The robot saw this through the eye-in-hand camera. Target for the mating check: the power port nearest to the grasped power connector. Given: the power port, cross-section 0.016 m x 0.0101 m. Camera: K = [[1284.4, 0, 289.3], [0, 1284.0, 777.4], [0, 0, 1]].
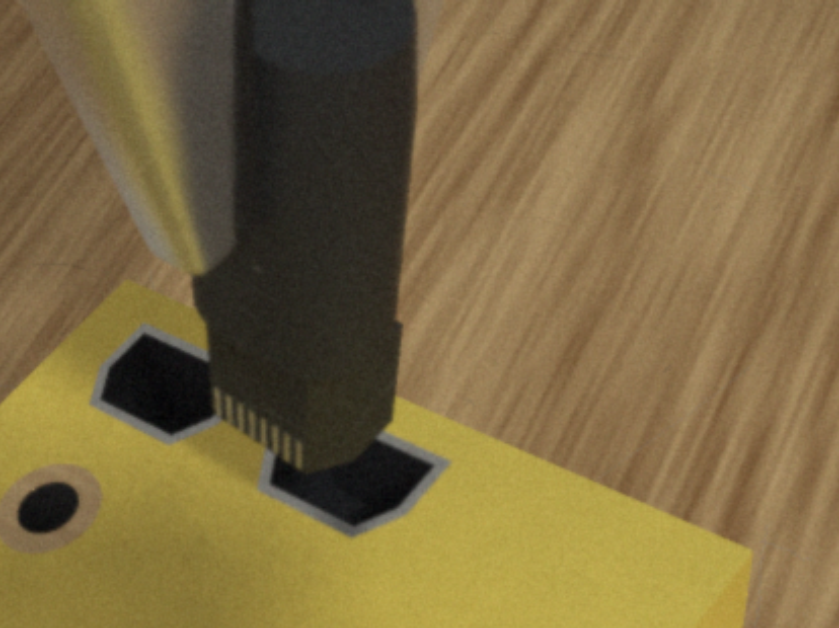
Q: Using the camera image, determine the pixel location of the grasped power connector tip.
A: (292, 412)

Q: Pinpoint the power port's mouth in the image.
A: (341, 470)

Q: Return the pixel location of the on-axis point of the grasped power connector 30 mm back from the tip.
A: (293, 121)

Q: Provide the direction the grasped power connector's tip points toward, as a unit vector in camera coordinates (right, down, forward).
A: [0.00, 0.43, 0.90]

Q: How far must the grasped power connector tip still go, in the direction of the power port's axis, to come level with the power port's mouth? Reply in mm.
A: 12 mm

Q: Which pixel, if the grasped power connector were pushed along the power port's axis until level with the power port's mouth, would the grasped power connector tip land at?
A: (318, 496)

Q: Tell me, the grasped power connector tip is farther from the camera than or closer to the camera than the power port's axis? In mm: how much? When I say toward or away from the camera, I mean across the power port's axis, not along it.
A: Closer, 2 mm

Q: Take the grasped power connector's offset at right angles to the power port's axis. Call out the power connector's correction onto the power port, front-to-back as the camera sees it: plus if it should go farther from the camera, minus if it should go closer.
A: +2 mm

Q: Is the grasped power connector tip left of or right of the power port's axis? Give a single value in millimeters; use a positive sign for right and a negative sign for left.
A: -3

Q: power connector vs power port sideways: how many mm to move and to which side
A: 3 mm, right

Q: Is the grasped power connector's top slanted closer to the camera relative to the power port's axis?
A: Yes

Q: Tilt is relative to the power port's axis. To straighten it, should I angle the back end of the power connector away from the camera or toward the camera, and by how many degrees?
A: Away from the camera, 6 degrees
